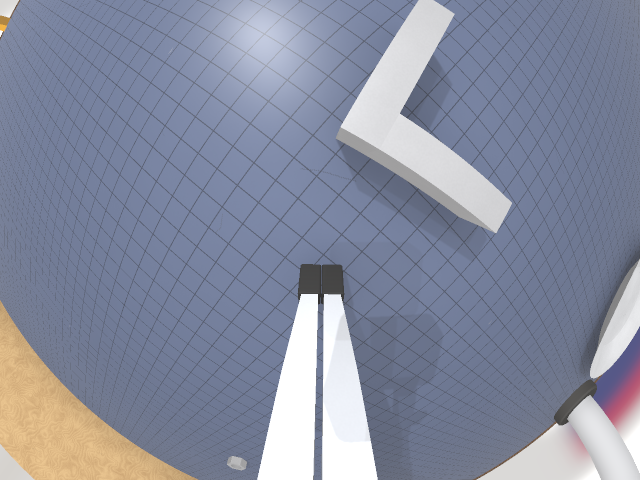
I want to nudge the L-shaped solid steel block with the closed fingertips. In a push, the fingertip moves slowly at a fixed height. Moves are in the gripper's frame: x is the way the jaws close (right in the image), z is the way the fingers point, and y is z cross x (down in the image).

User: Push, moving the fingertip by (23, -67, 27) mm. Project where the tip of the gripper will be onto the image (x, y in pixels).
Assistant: (374, 119)

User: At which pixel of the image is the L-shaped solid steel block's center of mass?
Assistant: (415, 119)

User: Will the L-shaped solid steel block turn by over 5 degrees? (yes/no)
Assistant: yes

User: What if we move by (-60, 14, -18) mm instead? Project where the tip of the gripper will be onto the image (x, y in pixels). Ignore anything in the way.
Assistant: (204, 310)

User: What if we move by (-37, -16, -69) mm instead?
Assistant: (195, 389)
